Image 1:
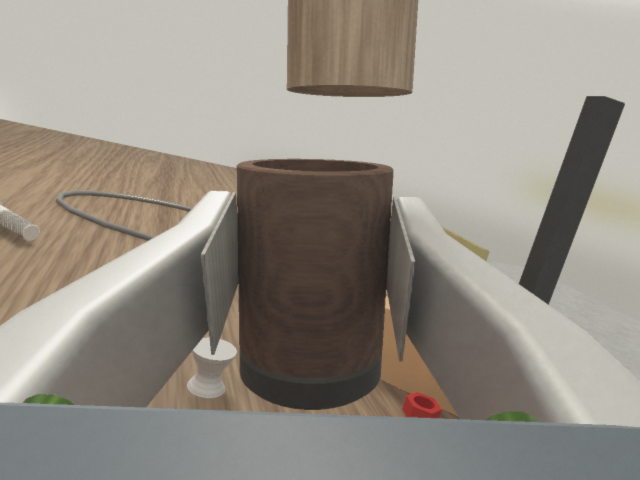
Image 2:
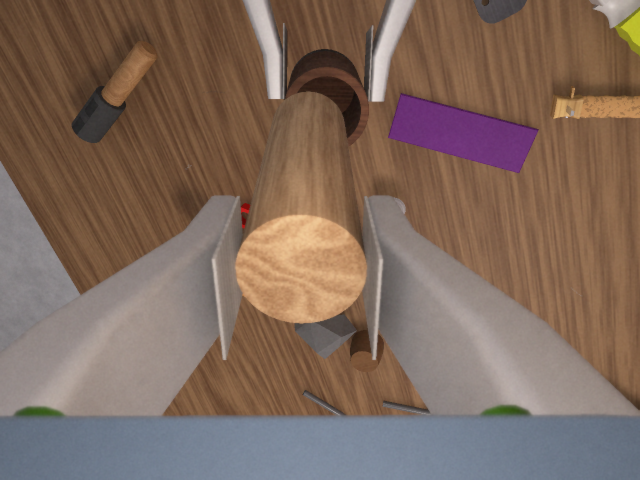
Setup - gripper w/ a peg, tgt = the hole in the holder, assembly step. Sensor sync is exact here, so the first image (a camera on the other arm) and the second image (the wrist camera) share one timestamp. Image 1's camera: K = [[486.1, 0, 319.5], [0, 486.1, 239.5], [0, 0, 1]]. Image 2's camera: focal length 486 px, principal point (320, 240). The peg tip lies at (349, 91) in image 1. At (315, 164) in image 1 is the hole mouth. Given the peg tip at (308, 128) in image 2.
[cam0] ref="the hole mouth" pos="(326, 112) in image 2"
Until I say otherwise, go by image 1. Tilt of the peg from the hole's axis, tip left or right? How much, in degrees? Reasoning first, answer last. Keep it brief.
Tip at (349, 91)
10 mm back along its center line: (350, 42)
If it were straight, that would be at (351, 42)
The difference has a component of 0.0 px right
At about 4.74 px/mm, that's 0.0 / 4.74 = 0.0 mm
Its back end leans asin(0.0 / 10) = 0° that way
So: 0°
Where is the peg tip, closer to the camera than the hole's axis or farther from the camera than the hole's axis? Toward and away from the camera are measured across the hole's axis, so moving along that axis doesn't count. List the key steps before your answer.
Image 1: tip at (349, 91), hole at (315, 164)
Image 2: tip at (308, 128), hole at (326, 112)
Let g be the gap along the axis, d the offset away from image 1's camera, and s the offset to the right in image 1
s ≈ 6.8 mm
In image 1 it looks 15.8 mm out along the axis: 1.0 g + 0.09 d = 15.8
In image 2 it looks 5.3 mm out along the axis: 0.25 g + 0.96 d - 0.1 s = 5.3
Solving: g = 15.6 mm, d = 2.2 mm
So: Farther
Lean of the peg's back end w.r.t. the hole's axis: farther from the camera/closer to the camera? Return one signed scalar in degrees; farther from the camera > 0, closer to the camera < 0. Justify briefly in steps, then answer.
If it were straight, the peg would be seen about 93° from end-on
It's seen about 95° from end-on
Its back end leans 95 - 93 = 2° farther from the camera, so its tip points closer to the camera
So: +2
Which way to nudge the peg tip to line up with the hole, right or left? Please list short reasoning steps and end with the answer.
Tip at (349, 91), hole at (315, 164)
Gap along the axis ≈ 15.6 mm
Pushed straight in, it lands at (346, 164)
Its miss has a component of 30.7 px right
Scale that way ≈ 4.52 px/mm
Offset = 30.7 / 4.52 = 6.8 mm
So: Left
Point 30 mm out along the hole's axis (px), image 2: (327, 134)
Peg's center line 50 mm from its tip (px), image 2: (305, 184)
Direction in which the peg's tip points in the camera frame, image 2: [0.00, -0.51, 0.86]
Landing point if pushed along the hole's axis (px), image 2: (309, 117)
